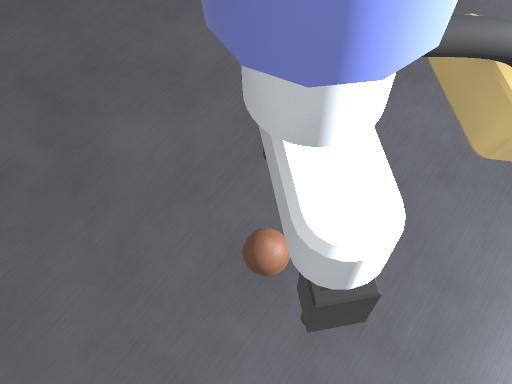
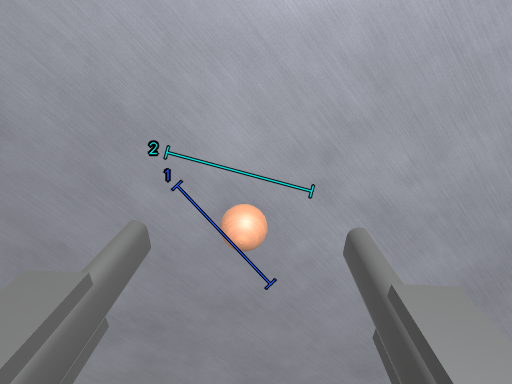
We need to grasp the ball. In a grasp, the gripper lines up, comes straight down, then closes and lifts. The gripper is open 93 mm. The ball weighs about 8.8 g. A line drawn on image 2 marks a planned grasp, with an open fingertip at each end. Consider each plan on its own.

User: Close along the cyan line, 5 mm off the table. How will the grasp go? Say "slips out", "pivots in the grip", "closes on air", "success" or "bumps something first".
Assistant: closes on air

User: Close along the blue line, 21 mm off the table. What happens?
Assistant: It slips out of the fingers as they lift.
